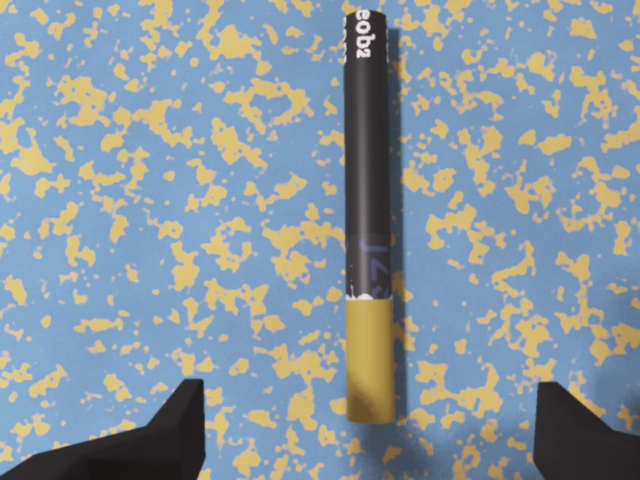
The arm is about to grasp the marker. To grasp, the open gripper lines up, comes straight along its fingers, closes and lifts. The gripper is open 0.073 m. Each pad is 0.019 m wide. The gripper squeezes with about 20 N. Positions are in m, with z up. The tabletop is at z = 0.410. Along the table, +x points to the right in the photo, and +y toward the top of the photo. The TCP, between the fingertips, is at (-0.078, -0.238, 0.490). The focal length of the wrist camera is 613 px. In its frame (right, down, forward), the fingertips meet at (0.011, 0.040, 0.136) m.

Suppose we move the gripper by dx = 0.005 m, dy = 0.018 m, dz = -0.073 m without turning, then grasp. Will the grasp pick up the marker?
Yes.
